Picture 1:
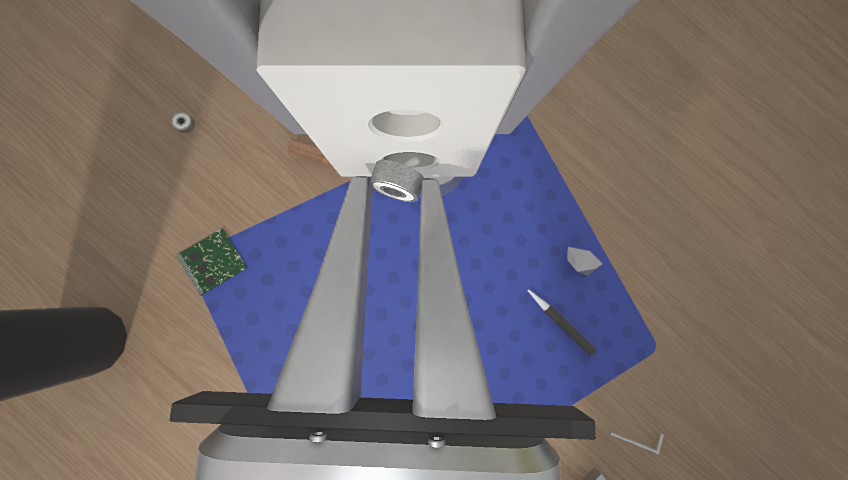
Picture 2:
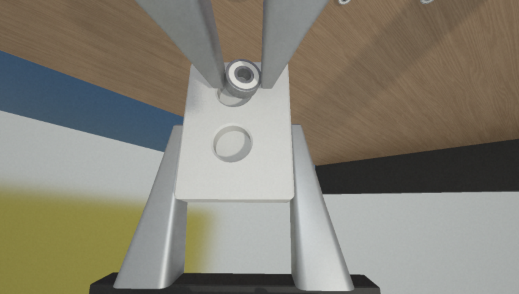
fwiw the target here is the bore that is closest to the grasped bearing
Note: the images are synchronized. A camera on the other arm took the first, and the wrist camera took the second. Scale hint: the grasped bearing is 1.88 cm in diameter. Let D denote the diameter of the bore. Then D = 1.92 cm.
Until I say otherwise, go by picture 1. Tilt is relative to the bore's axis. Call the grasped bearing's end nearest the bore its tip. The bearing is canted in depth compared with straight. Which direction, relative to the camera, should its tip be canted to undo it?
Toward the camera

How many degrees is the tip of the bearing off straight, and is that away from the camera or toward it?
3°, away from the camera

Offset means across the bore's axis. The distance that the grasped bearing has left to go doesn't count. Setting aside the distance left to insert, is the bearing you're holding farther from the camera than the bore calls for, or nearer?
Farther

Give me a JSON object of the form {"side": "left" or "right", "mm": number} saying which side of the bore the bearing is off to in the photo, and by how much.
{"side": "left", "mm": 3.8}

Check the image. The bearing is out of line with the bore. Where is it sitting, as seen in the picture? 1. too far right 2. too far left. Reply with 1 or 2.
2

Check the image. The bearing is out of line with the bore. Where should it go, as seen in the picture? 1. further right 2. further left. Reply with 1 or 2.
1

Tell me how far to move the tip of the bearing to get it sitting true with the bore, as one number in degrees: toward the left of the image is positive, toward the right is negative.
17°

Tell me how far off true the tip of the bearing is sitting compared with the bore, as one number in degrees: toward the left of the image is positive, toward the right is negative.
-17°
